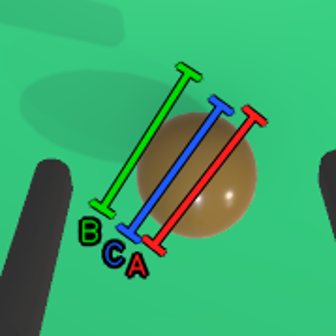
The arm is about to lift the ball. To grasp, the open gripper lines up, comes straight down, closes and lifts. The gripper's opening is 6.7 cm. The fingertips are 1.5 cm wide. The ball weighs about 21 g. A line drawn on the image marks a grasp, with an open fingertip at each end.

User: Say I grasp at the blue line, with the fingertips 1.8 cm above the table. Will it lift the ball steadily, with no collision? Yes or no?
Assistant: Yes
